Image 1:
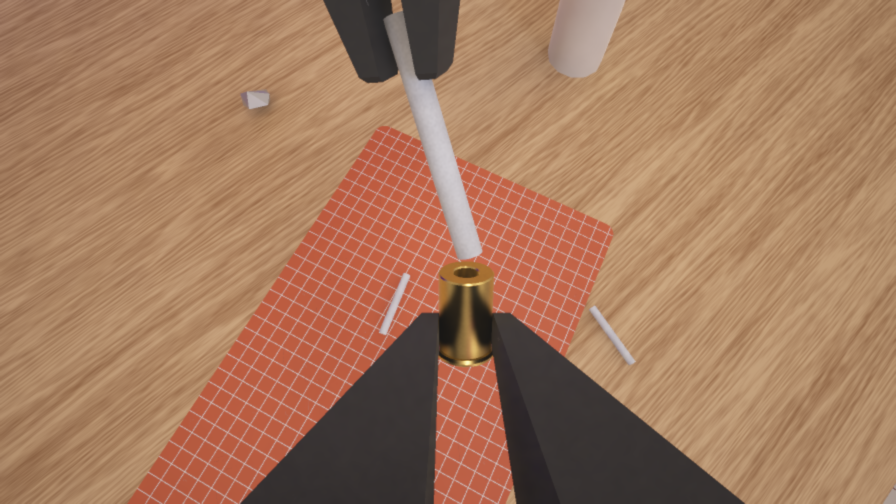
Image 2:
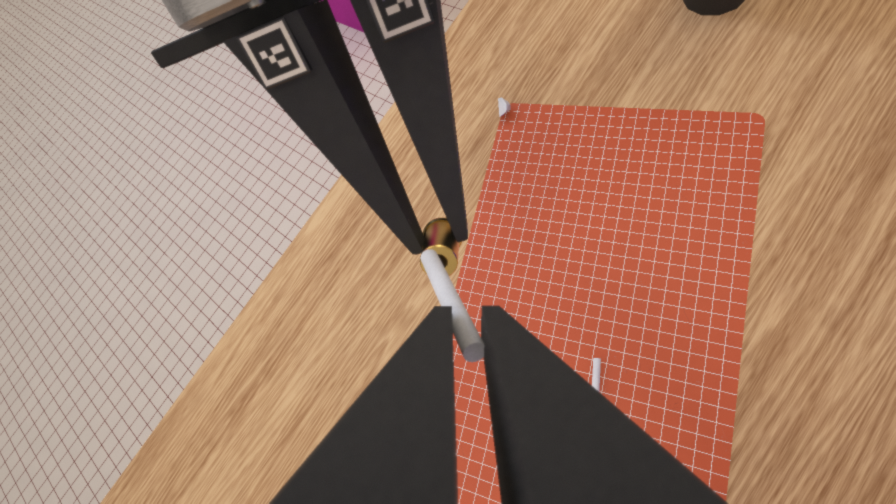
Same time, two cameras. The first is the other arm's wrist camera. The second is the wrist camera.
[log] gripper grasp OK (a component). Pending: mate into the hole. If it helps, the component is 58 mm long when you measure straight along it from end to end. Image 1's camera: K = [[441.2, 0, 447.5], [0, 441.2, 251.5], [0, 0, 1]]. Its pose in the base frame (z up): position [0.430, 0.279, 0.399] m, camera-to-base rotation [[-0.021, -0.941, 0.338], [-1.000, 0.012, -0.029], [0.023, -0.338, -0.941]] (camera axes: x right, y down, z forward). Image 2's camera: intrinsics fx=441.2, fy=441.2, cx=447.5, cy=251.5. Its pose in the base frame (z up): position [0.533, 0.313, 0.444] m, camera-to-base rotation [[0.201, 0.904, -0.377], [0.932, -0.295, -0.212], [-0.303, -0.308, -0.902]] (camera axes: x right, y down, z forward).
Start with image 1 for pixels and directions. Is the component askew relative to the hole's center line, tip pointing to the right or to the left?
right
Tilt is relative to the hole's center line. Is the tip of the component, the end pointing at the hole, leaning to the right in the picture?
Yes
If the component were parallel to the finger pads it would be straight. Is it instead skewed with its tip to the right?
yes
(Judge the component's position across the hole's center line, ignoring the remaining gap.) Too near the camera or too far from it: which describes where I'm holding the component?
Too near the camera.
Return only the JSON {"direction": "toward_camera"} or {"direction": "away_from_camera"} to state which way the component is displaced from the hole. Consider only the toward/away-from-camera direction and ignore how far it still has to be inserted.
{"direction": "toward_camera"}
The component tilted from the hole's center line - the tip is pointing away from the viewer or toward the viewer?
toward
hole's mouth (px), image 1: (466, 271)
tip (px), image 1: (469, 254)
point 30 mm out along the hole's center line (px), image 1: (468, 166)
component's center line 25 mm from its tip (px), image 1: (441, 160)
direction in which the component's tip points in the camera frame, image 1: [0.29, 0.92, 0.28]
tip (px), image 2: (429, 257)
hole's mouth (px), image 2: (438, 262)
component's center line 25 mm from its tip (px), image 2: (445, 290)
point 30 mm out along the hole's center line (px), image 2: (432, 303)
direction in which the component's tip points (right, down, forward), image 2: [-0.25, -0.44, 0.86]
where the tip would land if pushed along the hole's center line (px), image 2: (431, 247)
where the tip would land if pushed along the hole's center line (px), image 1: (469, 284)
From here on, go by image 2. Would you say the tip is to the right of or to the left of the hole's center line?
left
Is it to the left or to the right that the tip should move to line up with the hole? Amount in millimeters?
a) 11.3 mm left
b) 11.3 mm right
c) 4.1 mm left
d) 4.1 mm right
d
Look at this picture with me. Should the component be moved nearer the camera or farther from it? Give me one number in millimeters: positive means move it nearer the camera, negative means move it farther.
-6.5 mm
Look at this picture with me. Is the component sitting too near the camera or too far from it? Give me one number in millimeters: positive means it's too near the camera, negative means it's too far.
+6.5 mm
